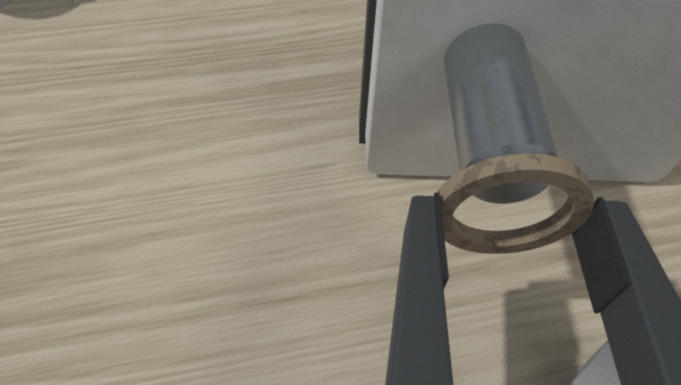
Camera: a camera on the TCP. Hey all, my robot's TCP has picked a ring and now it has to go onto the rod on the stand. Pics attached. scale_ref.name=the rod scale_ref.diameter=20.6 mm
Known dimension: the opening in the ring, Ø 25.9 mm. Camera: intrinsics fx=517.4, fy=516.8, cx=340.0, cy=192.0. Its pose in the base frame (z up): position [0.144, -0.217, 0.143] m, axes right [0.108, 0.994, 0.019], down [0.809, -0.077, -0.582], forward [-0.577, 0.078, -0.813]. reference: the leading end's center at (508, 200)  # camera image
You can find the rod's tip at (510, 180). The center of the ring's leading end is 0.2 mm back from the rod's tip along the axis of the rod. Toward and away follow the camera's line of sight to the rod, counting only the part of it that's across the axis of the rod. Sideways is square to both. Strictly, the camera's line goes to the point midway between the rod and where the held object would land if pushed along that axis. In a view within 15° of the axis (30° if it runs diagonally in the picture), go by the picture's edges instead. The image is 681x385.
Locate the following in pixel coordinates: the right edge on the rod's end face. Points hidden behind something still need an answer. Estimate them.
(554, 172)
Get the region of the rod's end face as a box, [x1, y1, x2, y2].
[469, 154, 554, 203]
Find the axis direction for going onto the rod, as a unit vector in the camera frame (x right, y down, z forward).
[0.02, -0.81, 0.58]
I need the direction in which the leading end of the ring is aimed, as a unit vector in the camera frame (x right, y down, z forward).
[0.02, -0.81, 0.58]
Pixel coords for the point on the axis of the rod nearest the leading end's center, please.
(510, 181)
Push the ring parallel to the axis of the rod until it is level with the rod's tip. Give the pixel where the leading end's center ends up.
(507, 200)
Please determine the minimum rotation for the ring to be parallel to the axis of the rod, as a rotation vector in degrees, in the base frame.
[0, 0, 0]
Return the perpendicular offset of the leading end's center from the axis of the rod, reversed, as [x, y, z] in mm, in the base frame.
[-0.2, -1.4, 7.2]
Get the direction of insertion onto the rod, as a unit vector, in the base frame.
[-0.99, 0.13, 0.00]
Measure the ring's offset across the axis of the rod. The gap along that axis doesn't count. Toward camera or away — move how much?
7 mm toward the camera.
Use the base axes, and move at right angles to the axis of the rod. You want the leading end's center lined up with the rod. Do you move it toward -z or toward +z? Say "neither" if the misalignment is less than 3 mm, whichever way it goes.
+z
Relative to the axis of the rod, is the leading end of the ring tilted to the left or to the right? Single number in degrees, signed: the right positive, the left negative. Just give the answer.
0.0
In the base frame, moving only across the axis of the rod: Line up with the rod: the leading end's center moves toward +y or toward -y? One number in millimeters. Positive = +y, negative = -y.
-1
